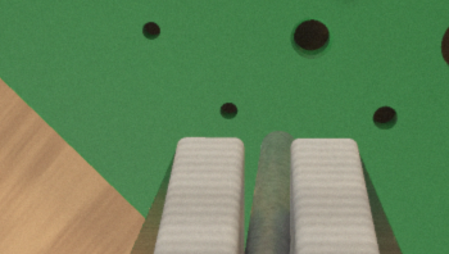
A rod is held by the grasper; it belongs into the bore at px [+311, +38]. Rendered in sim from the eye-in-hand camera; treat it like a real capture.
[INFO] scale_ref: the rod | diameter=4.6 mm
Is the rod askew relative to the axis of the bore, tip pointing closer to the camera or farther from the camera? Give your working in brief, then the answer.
If it were straight, the rod would be seen about 20° from end-on
It's seen about 25° from end-on
Its rear end leans 25 - 20 = 5° farther from the camera, so its tip points closer to the camera
So: closer

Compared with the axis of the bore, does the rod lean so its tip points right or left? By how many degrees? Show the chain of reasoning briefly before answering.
Tip at [279, 147]
20 mm back along its center line: [270, 223]
If it were straight, that would be at [280, 210]
The difference has a component of 11.7 px left
At about 9.16 px/mm, that's 11.7 / 9.16 = 1.3 mm
Its rear end leans asin(1.3 / 20) = 4° that way, so its tip points right
So: right, 4°

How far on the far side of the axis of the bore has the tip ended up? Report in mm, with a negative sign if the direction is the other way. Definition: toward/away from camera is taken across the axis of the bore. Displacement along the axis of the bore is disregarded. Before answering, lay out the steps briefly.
Tip at [279, 147], bore at [311, 38]
Gap along the axis ≈ 17.8 mm
Pushed straight in, it lands at [278, 105]
Its miss has a component of 64.2 px farther from the camera
Scale that way ≈ 6.69 px/mm
Offset = 64.2 / 6.69 = 9.6 mm
So: +9.6

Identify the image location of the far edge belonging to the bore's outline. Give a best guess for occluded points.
[313, 55]

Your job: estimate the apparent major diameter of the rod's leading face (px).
36 px

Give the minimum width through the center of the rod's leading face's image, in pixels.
32 px

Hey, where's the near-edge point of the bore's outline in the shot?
[310, 20]

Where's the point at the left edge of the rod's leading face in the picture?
[261, 148]

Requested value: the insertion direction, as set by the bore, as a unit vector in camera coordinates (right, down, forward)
[0.01, -0.31, 0.95]

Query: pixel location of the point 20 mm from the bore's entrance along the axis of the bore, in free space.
[318, 76]

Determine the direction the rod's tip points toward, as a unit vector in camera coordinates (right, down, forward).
[0.06, -0.39, 0.92]

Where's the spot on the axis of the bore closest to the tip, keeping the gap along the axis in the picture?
[317, 71]
